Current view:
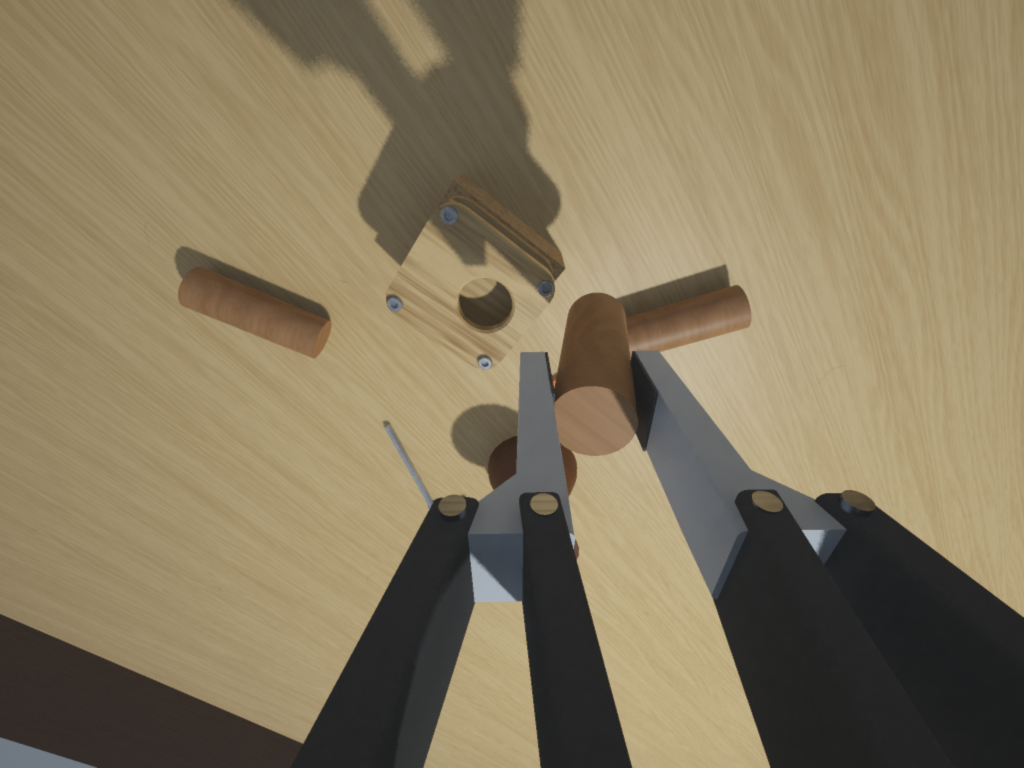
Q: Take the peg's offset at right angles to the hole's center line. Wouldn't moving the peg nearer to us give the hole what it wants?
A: Yes
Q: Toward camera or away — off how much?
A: 6 mm away from the camera.
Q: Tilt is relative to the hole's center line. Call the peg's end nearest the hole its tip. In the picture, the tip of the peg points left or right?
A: right
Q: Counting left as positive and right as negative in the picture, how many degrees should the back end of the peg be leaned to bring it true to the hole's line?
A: -9°
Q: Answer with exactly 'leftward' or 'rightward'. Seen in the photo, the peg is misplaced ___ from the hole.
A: rightward
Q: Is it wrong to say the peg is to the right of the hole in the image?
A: No
